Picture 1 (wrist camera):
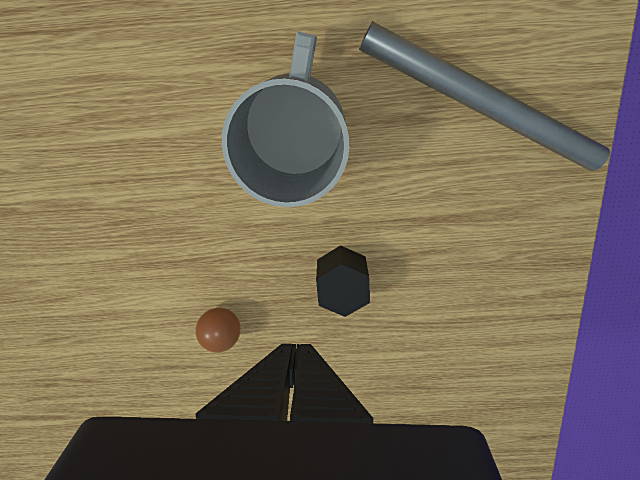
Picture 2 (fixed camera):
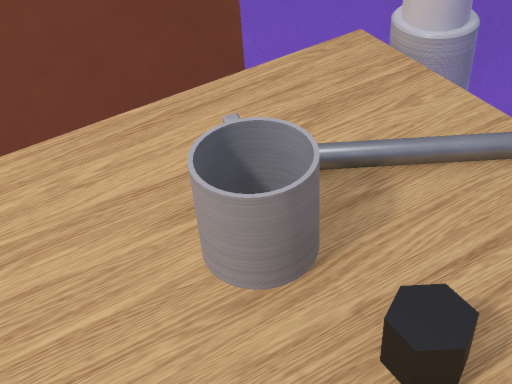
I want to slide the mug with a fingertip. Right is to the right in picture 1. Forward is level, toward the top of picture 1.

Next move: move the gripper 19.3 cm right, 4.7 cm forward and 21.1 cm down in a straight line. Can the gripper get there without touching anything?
Yes.
